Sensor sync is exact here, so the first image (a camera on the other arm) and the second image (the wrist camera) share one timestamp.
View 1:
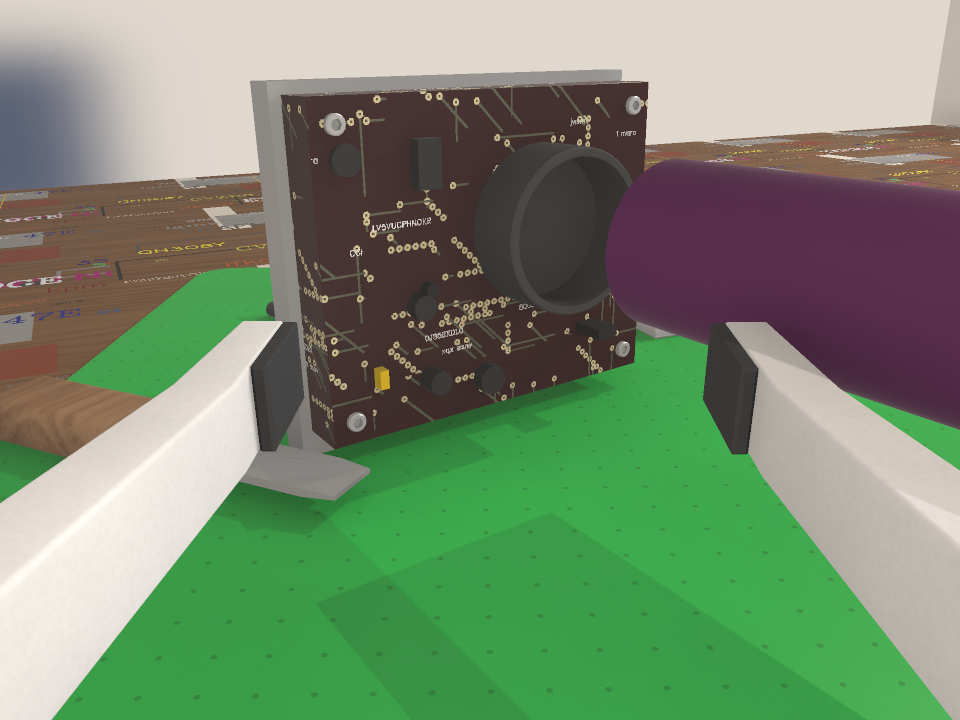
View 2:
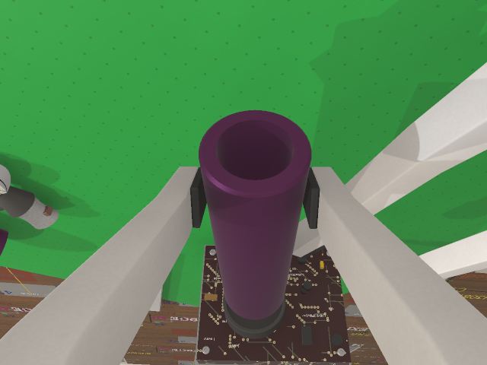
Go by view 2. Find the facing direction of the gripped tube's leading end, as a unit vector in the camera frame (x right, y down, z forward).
[0.02, 0.57, 0.82]

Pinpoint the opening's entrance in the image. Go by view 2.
x=254, y=300

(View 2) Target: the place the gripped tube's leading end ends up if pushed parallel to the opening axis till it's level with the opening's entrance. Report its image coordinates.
x=254, y=303

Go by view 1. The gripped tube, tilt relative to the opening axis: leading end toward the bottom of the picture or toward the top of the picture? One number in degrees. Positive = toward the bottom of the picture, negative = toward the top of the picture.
0.0

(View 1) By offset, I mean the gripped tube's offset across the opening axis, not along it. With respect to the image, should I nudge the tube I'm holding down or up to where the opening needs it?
down

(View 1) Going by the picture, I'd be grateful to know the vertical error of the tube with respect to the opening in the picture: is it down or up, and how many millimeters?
Up, 2 mm

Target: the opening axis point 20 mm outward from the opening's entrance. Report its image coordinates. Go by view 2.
x=254, y=289

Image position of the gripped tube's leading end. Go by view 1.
x=667, y=243

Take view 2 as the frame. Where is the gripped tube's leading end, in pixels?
x=254, y=288

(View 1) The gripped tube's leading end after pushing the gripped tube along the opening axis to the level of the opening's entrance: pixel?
x=579, y=224

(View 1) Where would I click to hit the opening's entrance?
x=579, y=233

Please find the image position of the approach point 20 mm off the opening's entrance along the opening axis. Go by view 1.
x=642, y=248

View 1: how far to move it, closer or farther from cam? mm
farther, 1 mm

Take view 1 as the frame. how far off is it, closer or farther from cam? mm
closer, 1 mm
